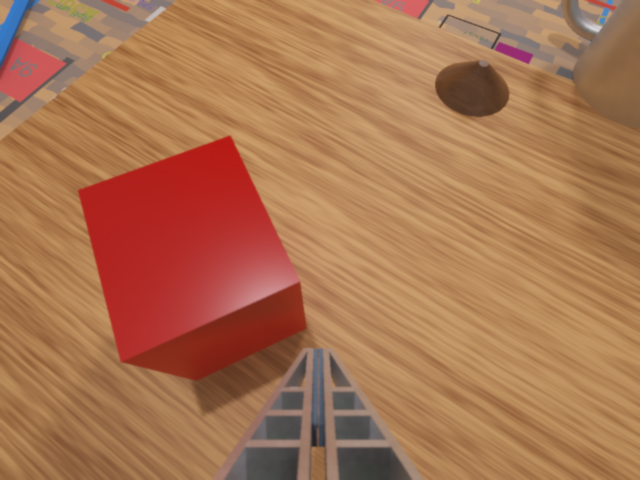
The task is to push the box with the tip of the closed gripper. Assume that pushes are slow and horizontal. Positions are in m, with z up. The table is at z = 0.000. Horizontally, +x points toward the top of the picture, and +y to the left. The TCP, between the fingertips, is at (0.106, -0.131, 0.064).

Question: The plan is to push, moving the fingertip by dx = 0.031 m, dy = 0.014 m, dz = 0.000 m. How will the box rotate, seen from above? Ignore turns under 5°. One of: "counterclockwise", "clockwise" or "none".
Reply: counterclockwise

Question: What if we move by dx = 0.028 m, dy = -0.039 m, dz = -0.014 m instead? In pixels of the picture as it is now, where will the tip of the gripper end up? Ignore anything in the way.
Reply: (411, 291)

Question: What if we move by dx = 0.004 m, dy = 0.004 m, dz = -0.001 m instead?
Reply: (306, 345)
